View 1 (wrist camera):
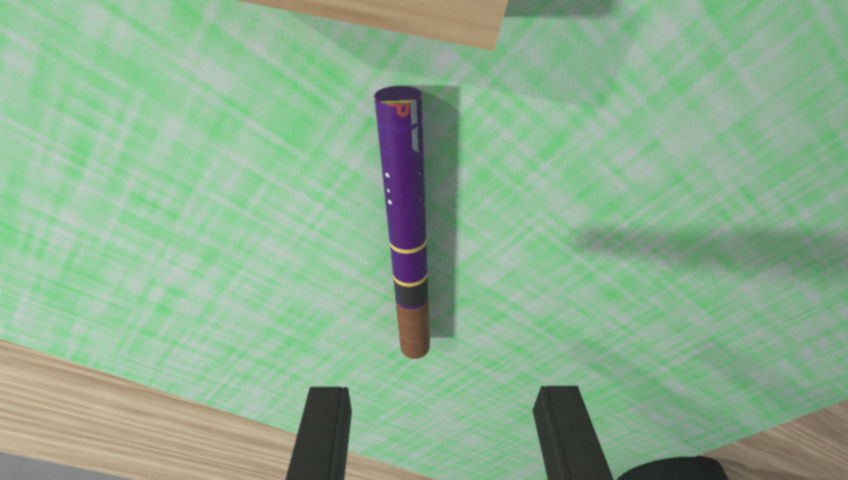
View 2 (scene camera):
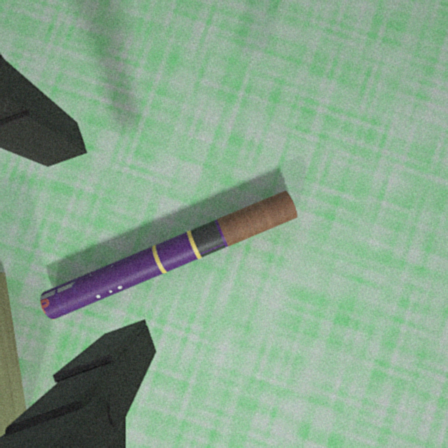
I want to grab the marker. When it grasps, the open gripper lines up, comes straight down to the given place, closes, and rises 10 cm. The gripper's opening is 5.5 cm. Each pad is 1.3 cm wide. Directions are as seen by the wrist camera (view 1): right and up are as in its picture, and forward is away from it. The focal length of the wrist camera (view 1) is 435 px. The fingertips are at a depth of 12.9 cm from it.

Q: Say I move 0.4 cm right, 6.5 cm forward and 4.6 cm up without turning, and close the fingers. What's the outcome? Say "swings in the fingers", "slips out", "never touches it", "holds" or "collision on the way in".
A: holds
